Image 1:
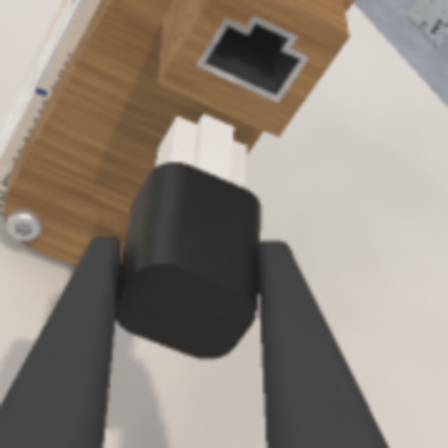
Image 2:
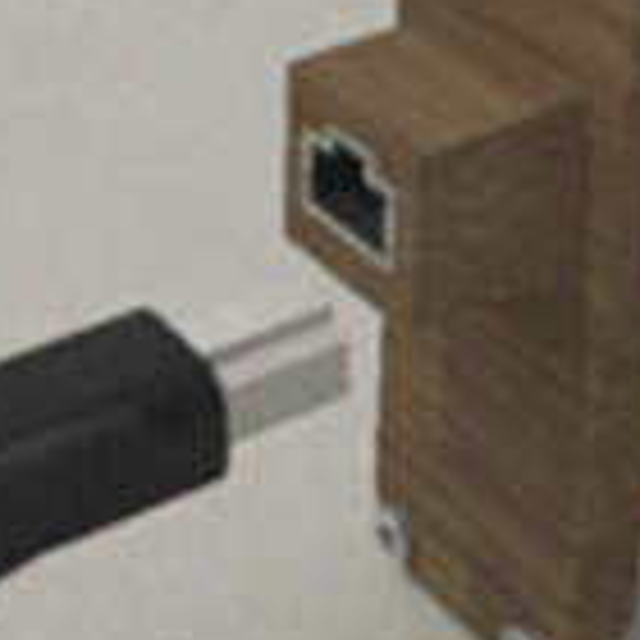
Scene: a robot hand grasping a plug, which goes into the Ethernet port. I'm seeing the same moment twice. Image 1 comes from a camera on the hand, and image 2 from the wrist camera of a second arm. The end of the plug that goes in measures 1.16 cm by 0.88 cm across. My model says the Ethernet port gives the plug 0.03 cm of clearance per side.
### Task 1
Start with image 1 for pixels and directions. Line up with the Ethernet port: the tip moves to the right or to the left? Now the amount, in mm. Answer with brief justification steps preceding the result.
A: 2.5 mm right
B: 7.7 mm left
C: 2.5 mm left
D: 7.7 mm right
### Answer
Tip at [202, 146], Ethernet port at [252, 61]
Gap along the axis ≈ 2.8 mm
Pushed straight in, it lands at [202, 135]
Its miss has a component of 51.3 px to the left
Scale that way ≈ 6.68 px/mm
Offset = 51.3 / 6.68 = 7.7 mm
Final answer: D
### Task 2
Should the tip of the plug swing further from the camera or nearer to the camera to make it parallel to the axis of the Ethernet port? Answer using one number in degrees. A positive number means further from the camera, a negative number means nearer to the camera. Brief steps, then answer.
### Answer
Tip at [202, 146]
30 mm back along its center line: [188, 278]
If it were straight, that would be at [201, 277]
The difference has a component of 1.0 px further from the camera
At about 5.63 px/mm, that's 1.0 / 5.63 = 0.2 mm
Its back end leans asin(0.2 / 30) = 0° that way
Final answer: 0
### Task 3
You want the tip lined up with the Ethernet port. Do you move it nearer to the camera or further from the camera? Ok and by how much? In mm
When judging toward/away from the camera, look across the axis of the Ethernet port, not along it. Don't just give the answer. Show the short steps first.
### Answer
Image 1: tip at [202, 146], Ethernet port at [252, 61]
Image 2: tip at [318, 337], Ethernet port at [347, 199]
Let g be the gap along the axis, d the offset away from image 1's camera, and s the offset to the right in image 1
s ≈ -7.7 mm
In image 1 it looks 12.3 mm out along the axis: 0.52 g + 0.85 d + 0.04 s = 12.3
In image 2 it looks 7.4 mm out along the axis: 0.86 g + 0.08 d - 0.51 s = 7.4
Solving: g = 2.8 mm, d = 13.1 mm
Final answer: 13.1 mm nearer
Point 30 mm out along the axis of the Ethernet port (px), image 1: [259, 185]
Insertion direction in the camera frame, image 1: [0.03, -0.63, 0.78]
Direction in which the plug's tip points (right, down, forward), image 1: [0.09, -0.63, 0.77]
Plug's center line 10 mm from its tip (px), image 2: [231, 372]
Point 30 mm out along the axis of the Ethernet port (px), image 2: [73, 301]
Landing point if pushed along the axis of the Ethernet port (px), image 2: [341, 328]
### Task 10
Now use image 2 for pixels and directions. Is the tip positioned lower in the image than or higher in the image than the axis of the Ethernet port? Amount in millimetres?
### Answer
11.3 mm lower
